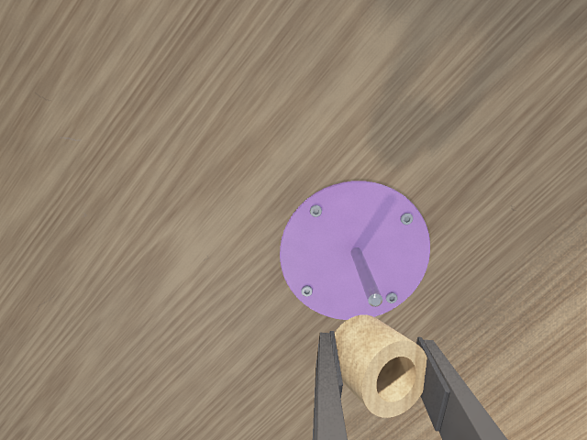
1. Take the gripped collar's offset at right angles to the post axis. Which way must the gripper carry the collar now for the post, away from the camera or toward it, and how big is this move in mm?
Away from the camera, 8.0 mm.
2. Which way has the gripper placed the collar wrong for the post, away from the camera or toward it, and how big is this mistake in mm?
Toward the camera, 8.0 mm.
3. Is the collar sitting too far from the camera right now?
No
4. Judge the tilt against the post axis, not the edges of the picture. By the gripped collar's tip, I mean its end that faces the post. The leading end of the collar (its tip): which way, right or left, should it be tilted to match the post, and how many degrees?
Right, 24°
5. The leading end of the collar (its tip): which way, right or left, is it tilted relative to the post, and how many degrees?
Left, 24°
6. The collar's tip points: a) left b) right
a
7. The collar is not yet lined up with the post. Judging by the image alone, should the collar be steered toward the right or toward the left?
Toward the right
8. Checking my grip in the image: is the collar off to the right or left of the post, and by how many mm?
Left, 11.6 mm
